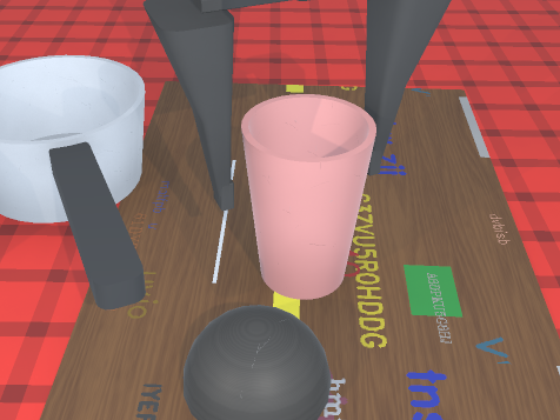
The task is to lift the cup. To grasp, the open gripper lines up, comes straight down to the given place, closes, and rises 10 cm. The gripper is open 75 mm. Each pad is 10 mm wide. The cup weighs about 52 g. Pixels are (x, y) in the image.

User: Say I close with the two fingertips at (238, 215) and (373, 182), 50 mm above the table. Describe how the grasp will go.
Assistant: It's held firmly, and lifts cleanly.
